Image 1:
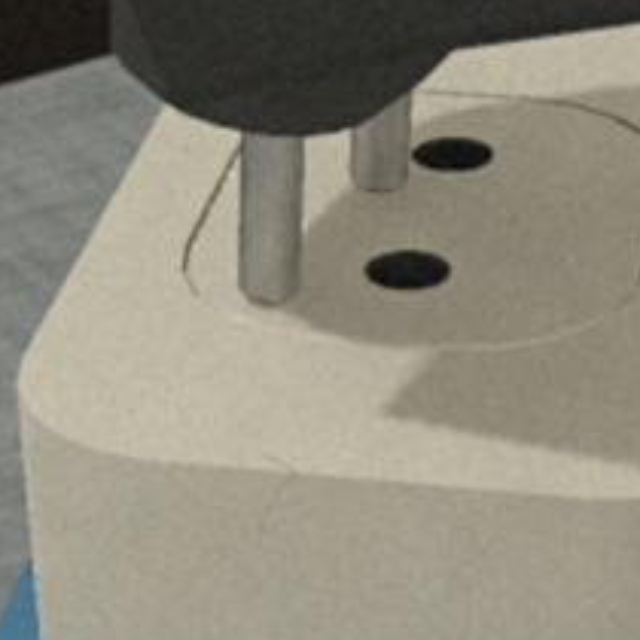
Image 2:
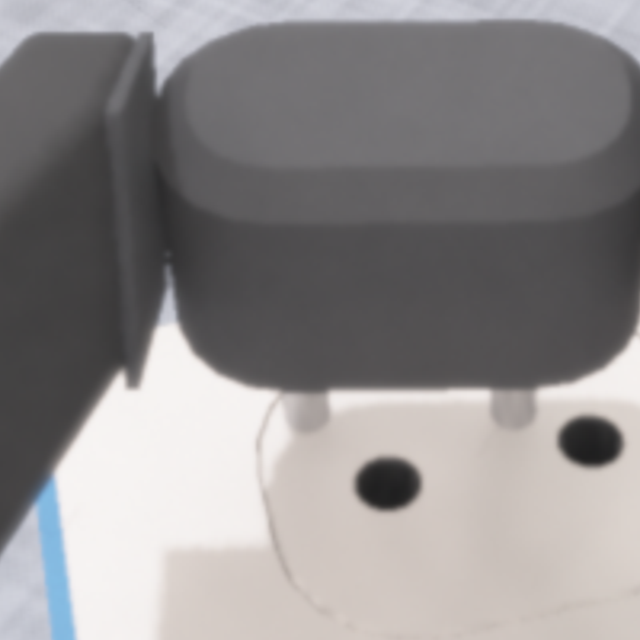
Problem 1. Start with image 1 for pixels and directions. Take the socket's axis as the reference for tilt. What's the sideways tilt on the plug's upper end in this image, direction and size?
Right, 3°

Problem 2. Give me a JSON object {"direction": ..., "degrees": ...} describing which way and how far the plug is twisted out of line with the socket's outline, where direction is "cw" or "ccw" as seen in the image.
{"direction": "cw", "degrees": 13}

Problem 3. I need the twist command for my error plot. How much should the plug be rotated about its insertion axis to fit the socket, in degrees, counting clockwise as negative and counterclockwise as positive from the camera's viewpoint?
13°

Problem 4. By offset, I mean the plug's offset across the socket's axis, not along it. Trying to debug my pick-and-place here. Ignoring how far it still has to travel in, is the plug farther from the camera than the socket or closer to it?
Closer

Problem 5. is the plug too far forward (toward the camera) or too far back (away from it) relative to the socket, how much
too far forward, 4 mm

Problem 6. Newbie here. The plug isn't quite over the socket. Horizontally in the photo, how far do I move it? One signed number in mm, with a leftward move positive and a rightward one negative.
-8 mm

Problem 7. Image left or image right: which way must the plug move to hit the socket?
Image right
